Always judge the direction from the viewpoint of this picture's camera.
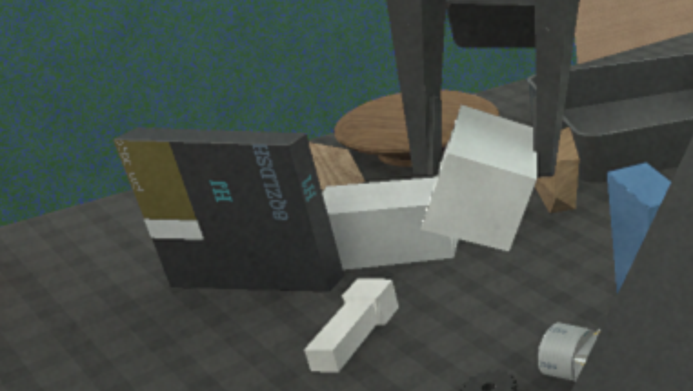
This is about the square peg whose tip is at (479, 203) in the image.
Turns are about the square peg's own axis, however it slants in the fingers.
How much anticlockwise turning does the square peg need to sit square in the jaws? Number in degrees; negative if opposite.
+21.6
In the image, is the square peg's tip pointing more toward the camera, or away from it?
toward
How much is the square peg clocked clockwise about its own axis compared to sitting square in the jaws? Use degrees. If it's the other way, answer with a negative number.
+21.6
